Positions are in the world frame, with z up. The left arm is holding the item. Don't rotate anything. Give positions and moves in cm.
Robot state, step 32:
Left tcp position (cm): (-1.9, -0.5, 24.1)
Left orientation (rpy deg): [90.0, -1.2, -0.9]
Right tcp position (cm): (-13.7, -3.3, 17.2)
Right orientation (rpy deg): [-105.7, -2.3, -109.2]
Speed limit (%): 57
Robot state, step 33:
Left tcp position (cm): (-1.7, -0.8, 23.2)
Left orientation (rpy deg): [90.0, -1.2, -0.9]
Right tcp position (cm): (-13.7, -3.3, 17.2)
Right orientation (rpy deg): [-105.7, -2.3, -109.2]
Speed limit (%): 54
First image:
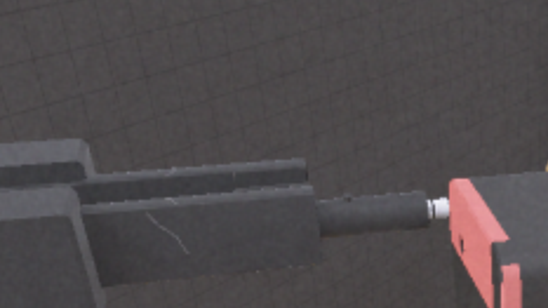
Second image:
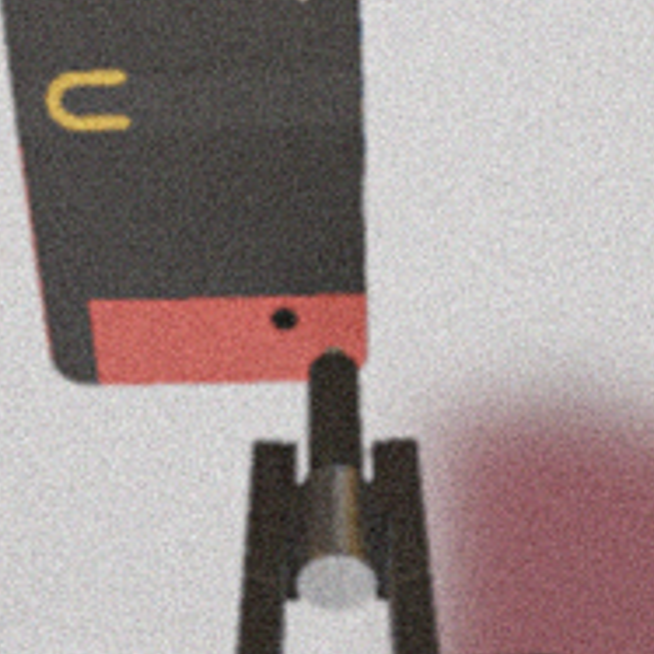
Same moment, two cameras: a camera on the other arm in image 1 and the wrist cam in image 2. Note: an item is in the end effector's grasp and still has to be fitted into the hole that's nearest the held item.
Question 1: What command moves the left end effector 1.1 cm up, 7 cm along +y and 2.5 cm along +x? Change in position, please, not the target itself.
(2.5, 7.0, 1.1)
